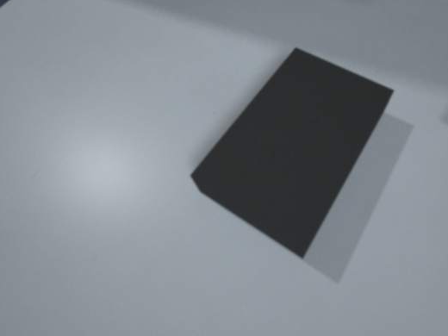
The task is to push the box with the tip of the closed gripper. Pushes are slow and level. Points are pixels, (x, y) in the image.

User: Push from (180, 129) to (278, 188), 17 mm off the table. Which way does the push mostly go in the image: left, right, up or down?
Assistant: right

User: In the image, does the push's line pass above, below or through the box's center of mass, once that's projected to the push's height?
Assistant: Below it

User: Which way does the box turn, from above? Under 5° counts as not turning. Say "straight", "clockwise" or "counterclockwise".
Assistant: counterclockwise
